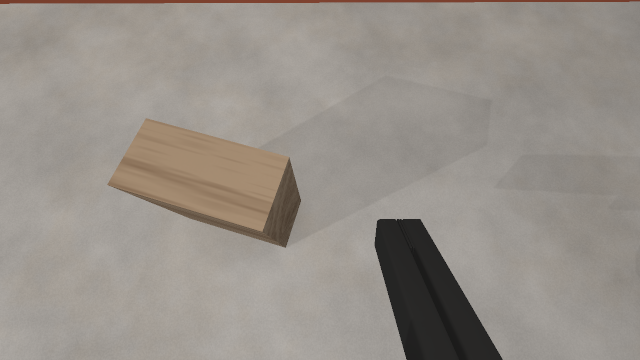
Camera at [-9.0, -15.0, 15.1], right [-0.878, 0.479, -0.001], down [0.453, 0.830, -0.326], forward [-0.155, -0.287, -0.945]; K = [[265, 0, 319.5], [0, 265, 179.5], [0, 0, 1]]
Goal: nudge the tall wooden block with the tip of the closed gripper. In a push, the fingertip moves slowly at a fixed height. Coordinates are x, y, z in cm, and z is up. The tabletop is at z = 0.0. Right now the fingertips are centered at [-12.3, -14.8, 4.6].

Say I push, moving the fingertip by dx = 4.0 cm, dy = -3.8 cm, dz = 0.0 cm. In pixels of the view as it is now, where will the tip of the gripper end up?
[264, 198]

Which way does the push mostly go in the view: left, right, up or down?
left

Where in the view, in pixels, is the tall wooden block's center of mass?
[228, 194]

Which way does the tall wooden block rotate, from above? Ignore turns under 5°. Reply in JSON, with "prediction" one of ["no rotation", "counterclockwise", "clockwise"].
{"prediction": "no rotation"}
